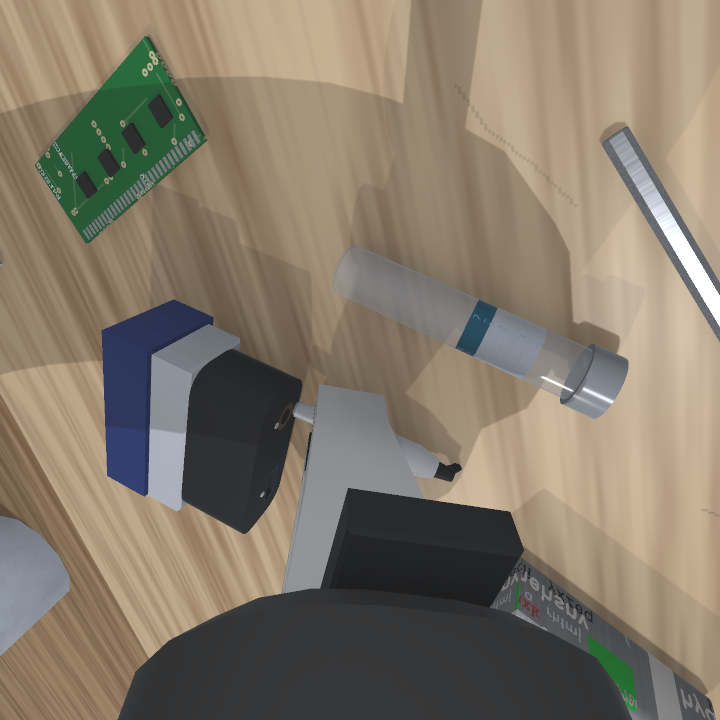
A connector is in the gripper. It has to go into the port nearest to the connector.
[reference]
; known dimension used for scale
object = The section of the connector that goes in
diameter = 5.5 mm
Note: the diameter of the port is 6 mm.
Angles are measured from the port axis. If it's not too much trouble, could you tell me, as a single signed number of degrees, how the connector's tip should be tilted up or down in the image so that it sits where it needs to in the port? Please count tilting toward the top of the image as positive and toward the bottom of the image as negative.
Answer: +2°
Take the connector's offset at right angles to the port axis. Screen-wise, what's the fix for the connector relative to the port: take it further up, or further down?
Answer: Take it further down on the screen.
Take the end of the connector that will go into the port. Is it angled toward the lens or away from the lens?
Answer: Toward the lens
